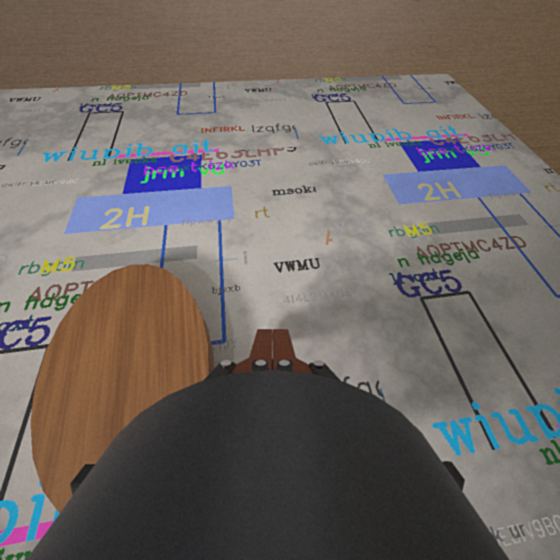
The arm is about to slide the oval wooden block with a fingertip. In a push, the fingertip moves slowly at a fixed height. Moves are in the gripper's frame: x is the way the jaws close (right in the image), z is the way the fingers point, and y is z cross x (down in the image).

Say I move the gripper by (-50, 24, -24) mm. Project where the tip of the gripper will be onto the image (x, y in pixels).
(178, 398)

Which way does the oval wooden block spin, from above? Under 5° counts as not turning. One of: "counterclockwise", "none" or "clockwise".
clockwise
